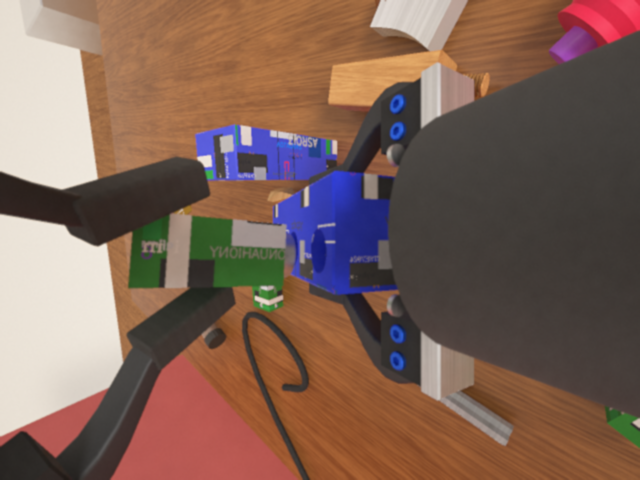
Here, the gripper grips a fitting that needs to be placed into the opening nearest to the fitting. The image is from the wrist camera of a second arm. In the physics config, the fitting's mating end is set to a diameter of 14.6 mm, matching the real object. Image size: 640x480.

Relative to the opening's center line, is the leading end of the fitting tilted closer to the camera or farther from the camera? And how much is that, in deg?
9 degrees farther
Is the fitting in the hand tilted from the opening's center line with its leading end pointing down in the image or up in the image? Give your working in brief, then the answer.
Leading end at x=287, y=254
30 mm back along its center line: x=185, y=250
If it were straight, that would be at x=185, y=256
The difference has a component of 5.9 px up in the image
At about 3.56 px/mm, that's 5.9 / 3.56 = 1.7 mm
Its tail end leans asin(1.7 / 30) = 3° that way, so its leading end points down in the image
Answer: down
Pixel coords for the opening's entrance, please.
x=318, y=251
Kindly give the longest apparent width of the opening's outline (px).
45
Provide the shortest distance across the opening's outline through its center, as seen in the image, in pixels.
15
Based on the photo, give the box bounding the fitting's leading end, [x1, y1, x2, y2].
[279, 233, 295, 276]
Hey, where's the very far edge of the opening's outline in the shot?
x=310, y=251
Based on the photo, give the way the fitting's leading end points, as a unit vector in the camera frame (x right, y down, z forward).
[0.87, 0.06, 0.49]
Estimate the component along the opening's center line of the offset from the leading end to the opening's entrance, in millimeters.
11.4
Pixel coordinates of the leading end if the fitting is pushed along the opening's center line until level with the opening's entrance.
x=319, y=254
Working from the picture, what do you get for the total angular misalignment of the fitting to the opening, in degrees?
9
